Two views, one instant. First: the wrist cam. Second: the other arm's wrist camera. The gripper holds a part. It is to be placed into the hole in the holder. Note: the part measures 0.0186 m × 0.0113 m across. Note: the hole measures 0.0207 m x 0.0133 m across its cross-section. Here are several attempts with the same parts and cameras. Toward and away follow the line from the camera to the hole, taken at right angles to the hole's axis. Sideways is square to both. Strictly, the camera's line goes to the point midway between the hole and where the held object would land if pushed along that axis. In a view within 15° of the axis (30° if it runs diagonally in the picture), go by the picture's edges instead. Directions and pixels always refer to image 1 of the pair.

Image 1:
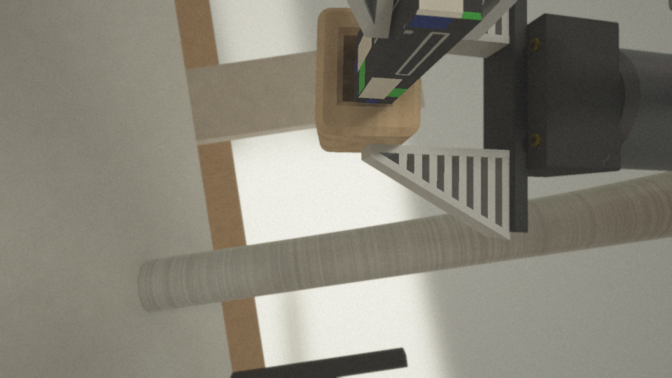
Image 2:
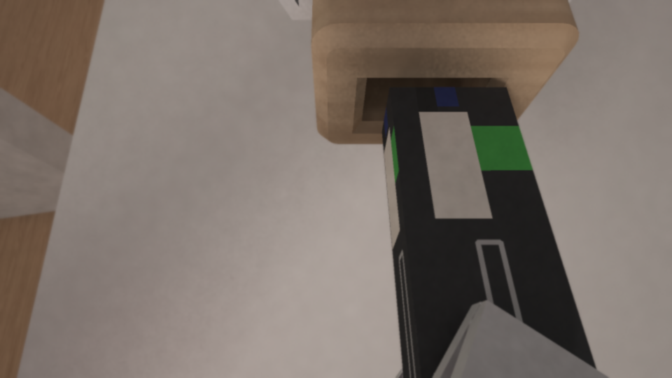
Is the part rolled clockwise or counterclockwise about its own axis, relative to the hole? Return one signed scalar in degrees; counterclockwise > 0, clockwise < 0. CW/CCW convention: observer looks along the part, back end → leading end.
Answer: -0.3
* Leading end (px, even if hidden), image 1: (372, 72)

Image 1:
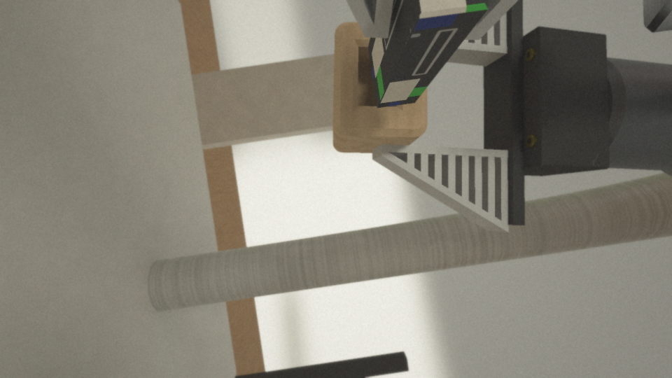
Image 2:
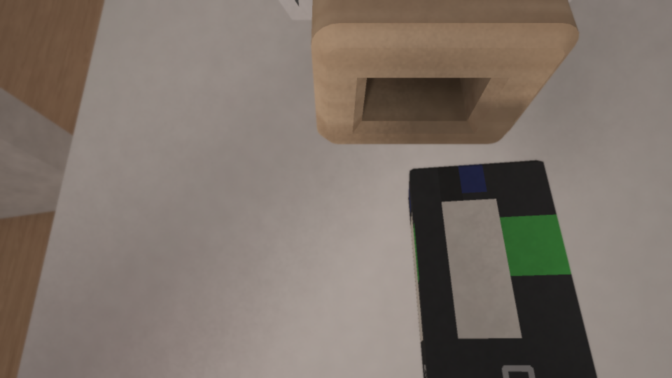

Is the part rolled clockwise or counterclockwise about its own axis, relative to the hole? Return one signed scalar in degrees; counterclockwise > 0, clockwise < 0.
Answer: 9.1

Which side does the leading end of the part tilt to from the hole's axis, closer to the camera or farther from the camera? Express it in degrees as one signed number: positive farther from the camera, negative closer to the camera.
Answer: 0.0
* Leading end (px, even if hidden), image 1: (390, 75)
